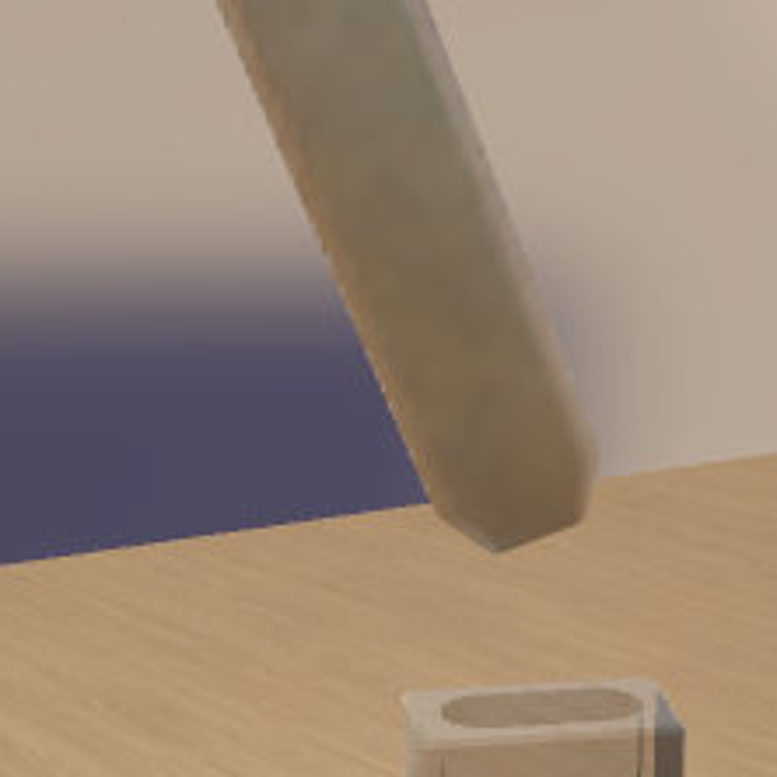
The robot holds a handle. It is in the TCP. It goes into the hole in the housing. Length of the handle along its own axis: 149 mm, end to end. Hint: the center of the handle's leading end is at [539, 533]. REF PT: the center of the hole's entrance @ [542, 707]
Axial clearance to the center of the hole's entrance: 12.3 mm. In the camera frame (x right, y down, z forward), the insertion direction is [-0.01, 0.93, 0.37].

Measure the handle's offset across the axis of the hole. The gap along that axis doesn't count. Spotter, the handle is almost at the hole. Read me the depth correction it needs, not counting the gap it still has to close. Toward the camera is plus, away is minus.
+1.8 mm

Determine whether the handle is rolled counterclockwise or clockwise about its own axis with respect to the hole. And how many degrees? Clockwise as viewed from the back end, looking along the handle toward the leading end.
clockwise, 8°

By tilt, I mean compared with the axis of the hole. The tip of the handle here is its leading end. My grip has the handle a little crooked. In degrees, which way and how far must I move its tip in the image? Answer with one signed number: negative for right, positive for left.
22°

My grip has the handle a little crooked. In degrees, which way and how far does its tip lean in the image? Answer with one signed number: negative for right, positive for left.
-22°

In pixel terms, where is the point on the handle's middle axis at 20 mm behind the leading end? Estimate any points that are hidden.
[428, 263]

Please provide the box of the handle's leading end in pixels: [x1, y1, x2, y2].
[490, 512, 588, 554]

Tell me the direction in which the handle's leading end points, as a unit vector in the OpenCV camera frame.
[0.35, 0.86, 0.38]

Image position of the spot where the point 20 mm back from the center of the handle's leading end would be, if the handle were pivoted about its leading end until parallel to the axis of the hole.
[540, 241]

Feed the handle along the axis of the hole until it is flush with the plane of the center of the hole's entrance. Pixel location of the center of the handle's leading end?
[538, 698]
